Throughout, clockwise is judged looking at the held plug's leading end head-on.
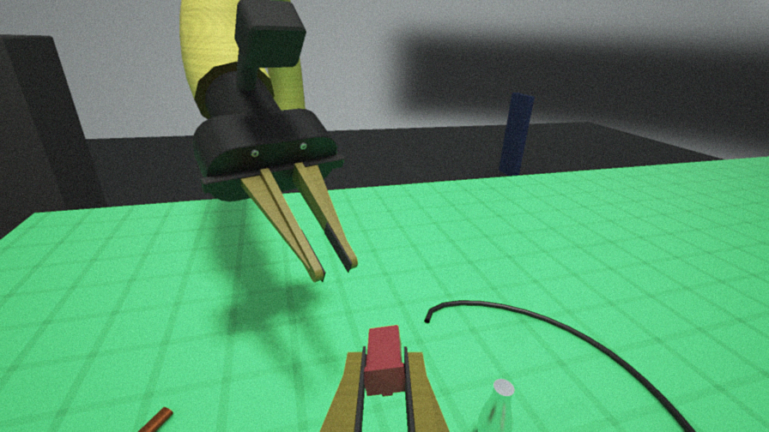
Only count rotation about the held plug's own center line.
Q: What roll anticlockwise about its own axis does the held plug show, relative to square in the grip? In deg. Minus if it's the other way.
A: -9
